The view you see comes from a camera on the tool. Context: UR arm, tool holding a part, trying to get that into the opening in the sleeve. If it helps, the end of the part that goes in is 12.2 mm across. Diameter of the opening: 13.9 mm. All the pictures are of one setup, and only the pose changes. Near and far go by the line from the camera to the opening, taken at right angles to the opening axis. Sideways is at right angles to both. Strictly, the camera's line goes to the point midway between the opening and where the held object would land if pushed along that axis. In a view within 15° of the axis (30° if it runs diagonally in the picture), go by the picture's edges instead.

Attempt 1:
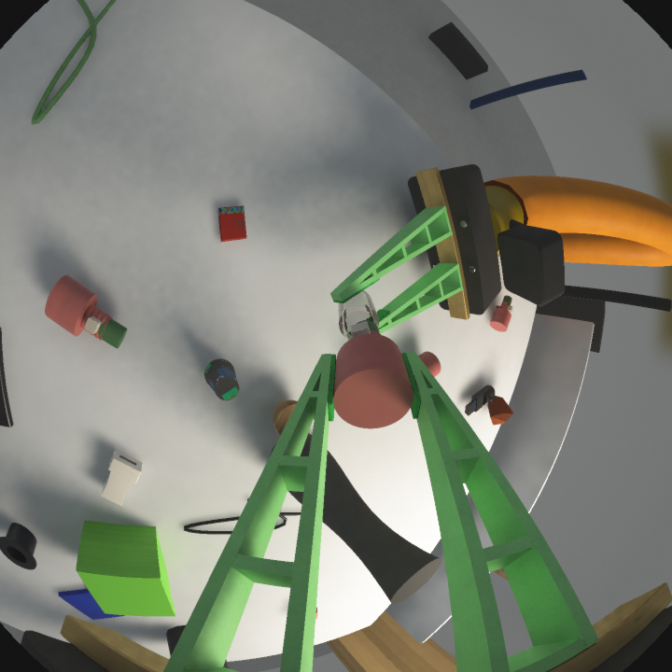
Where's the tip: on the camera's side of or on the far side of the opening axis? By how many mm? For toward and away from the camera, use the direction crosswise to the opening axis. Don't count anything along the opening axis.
1 mm to the far side
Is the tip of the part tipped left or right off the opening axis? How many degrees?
2.3° right
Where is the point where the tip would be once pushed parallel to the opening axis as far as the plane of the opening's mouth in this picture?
(364, 325)

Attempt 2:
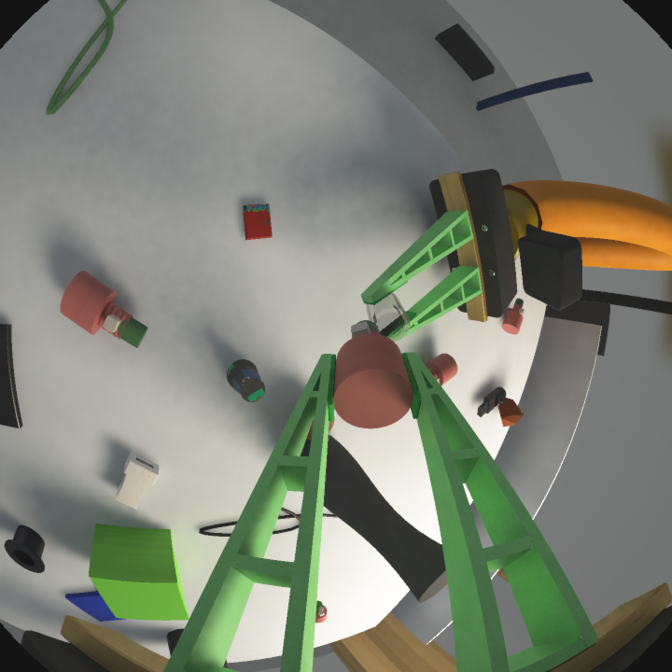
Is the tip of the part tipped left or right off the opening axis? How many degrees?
1.3° right
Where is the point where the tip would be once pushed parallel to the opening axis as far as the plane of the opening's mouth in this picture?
(364, 326)

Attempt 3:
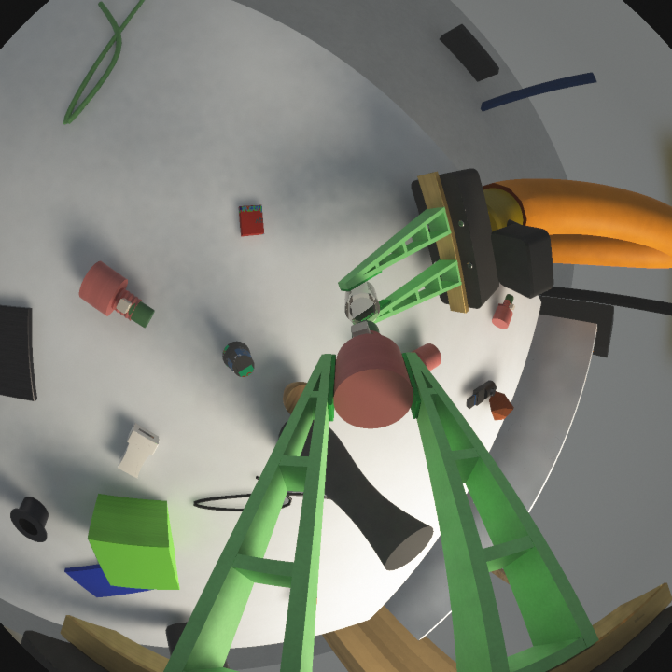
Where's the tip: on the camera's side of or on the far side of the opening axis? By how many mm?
0 mm
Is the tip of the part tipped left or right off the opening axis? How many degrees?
0.0°
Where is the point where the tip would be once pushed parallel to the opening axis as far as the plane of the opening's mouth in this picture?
(362, 309)

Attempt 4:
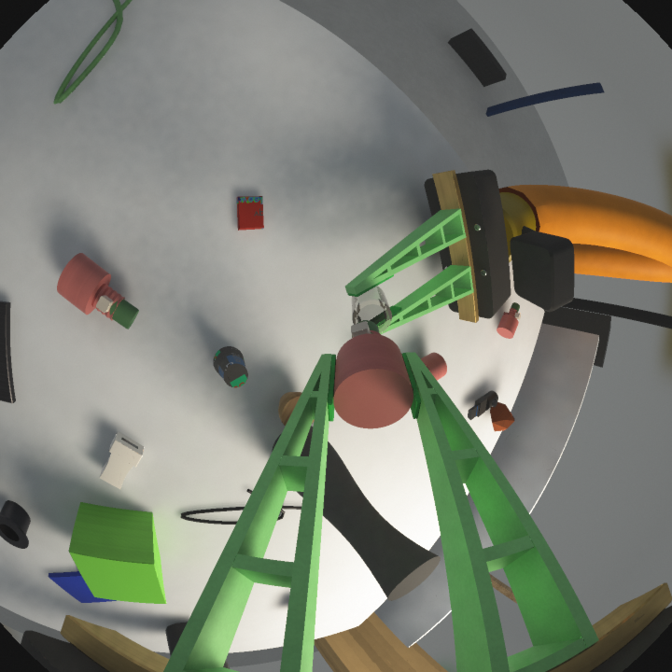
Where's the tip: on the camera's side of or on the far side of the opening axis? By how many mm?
2 mm to the far side
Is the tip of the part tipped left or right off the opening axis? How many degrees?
0.0°
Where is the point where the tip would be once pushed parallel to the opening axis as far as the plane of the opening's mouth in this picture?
(364, 323)

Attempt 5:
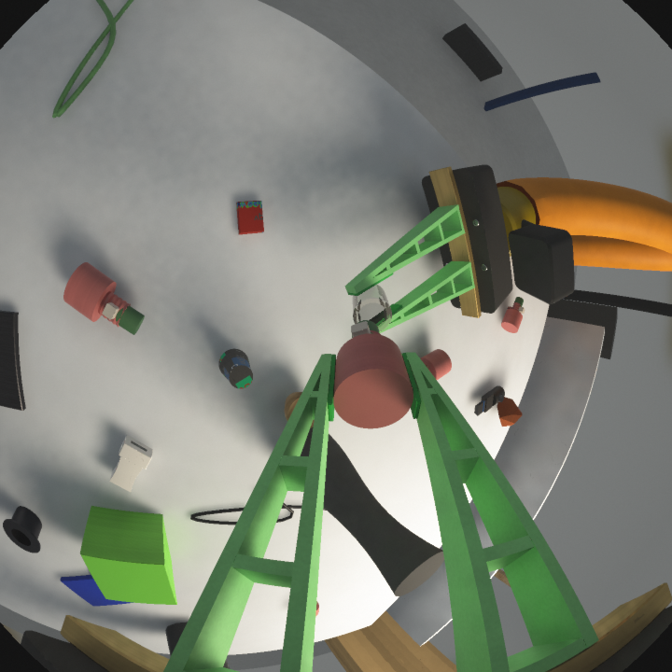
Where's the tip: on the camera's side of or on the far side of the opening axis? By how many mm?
2 mm to the far side
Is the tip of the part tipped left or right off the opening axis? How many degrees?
0.5° left
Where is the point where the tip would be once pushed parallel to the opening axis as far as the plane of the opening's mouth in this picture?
(364, 321)

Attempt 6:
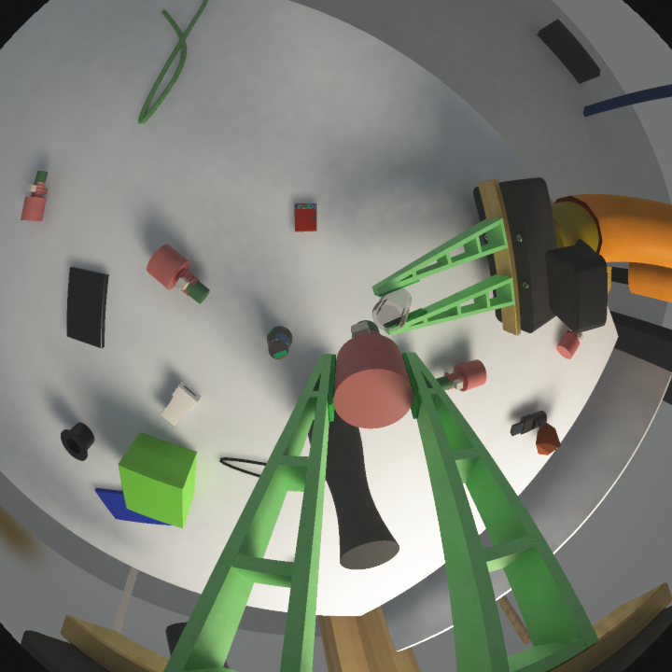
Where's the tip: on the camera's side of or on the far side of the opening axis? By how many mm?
2 mm to the camera's side
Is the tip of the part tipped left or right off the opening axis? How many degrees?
17.8° left
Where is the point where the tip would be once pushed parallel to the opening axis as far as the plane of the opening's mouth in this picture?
(381, 307)

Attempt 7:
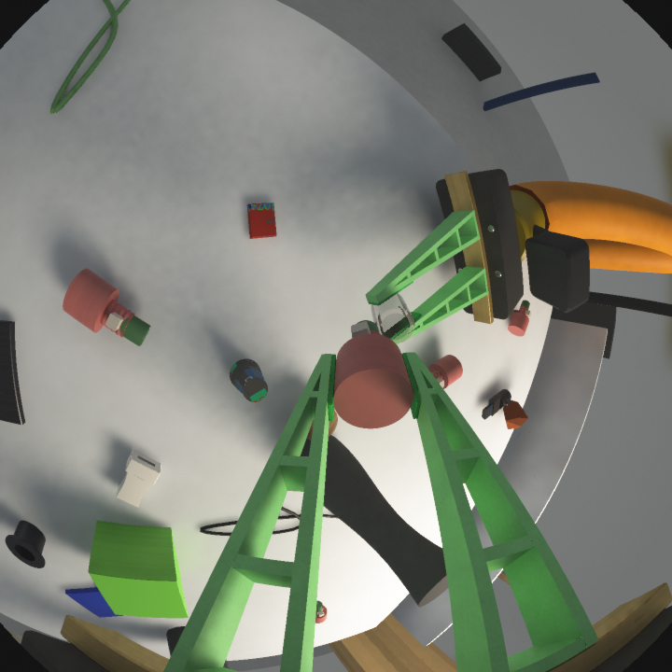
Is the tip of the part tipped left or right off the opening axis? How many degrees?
0.0°
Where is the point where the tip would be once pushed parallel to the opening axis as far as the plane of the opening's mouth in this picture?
(364, 328)

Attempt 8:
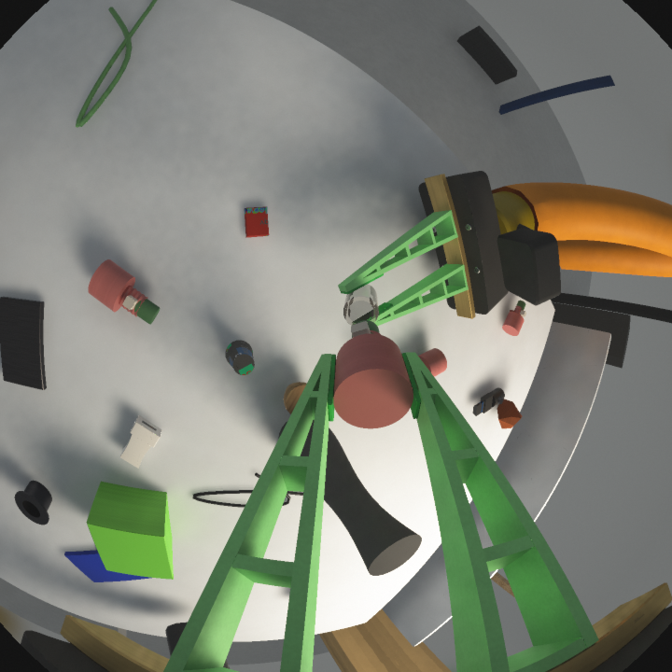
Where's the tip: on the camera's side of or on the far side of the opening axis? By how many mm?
1 mm to the camera's side
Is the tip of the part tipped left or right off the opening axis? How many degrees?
3.9° left
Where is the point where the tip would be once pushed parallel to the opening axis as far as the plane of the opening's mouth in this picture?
(365, 310)
